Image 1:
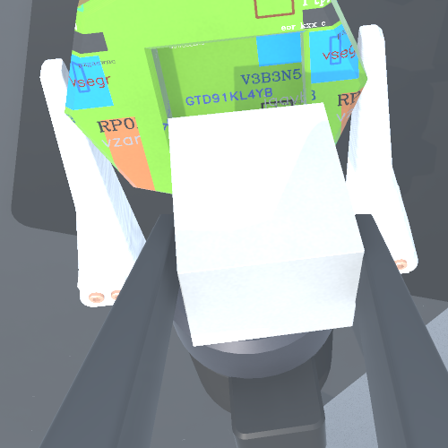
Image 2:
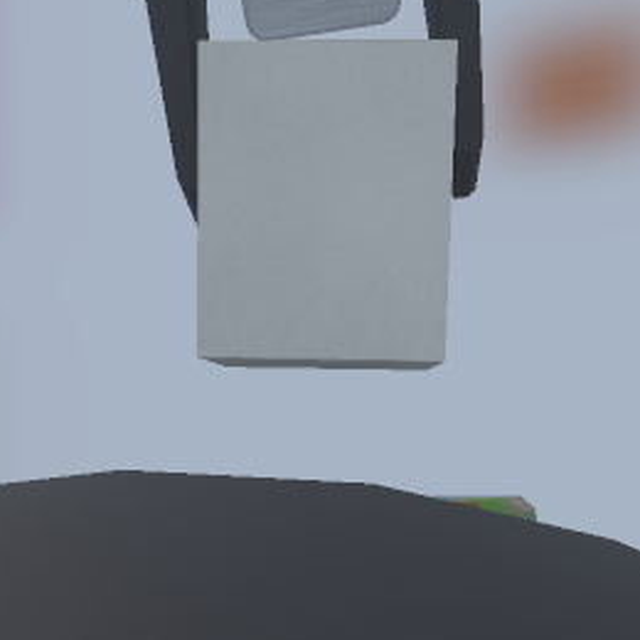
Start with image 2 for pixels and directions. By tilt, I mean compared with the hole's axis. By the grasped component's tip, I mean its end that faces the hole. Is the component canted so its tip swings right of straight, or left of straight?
Left
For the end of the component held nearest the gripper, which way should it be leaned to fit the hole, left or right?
left
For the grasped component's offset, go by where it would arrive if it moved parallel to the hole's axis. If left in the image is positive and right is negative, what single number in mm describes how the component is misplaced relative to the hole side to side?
-2 mm
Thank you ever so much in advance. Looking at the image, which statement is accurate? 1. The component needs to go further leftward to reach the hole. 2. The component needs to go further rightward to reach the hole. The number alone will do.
1
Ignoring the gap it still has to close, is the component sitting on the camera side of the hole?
Yes
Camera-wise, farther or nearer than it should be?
Nearer
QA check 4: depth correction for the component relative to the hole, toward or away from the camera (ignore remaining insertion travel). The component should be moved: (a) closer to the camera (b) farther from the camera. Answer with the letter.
b
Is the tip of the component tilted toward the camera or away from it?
away
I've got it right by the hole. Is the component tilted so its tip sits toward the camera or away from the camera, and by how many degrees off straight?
Tip away from the camera, 5.3°
